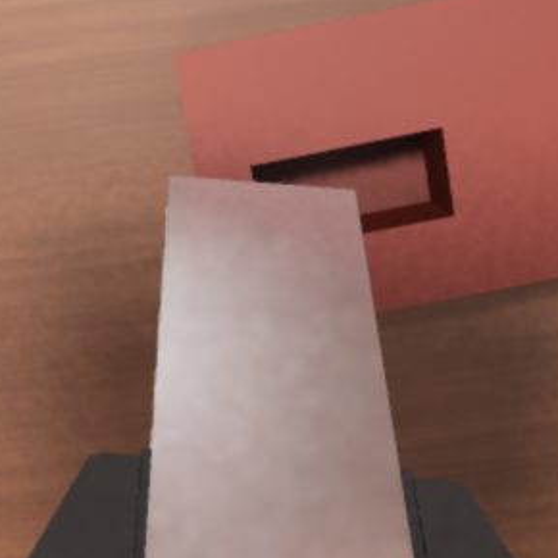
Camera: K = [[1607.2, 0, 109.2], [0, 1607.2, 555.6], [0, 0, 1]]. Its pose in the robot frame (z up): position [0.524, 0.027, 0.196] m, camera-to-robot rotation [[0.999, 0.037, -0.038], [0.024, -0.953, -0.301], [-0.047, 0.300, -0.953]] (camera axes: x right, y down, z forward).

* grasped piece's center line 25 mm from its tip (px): (262, 337)
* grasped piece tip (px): (257, 219)
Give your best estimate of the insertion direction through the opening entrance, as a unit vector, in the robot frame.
[0.00, 0.00, -1.00]
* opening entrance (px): (352, 191)
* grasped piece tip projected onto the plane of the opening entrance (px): (256, 215)
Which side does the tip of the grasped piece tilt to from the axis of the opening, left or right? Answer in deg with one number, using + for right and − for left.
1
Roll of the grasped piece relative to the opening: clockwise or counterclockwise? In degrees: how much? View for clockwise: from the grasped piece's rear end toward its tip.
16 degrees clockwise
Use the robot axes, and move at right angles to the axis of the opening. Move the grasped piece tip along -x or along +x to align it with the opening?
+x
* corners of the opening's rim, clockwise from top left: (250, 165), (442, 127), (454, 216), (265, 253)
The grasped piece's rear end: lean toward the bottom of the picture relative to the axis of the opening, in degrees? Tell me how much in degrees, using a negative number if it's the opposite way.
19
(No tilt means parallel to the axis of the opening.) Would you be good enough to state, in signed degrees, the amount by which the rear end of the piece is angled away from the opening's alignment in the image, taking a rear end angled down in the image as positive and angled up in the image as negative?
+19°
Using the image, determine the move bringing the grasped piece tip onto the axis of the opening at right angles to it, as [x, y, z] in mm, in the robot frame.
[9.9, 2.8, 0.0]
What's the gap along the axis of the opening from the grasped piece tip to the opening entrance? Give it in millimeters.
Hard to tell when looking along the axis: probably 0 to 18 mm. A look from the side would help.
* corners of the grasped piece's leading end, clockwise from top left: (169, 175), (355, 189), (343, 261), (163, 247)
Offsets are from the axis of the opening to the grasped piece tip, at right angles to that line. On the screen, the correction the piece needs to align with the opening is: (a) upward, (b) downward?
(a) upward
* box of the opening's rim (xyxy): [250, 127, 454, 253]
